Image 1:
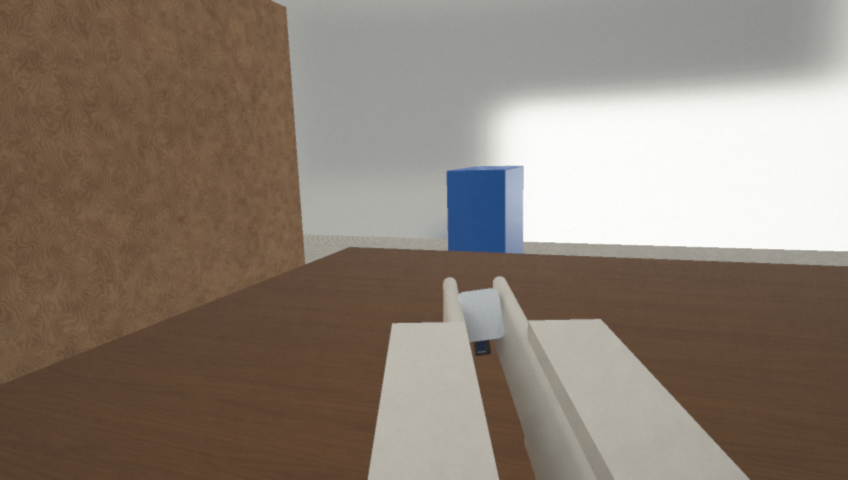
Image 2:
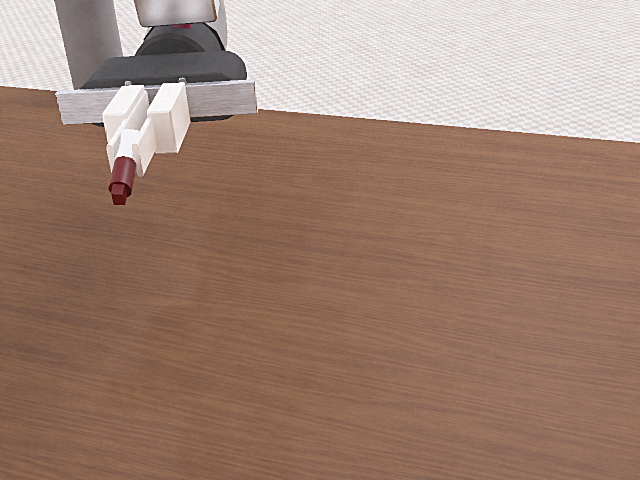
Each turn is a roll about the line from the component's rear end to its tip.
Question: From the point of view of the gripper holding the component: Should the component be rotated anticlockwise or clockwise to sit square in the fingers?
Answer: clockwise
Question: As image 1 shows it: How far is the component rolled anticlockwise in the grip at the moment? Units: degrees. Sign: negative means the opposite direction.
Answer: 6
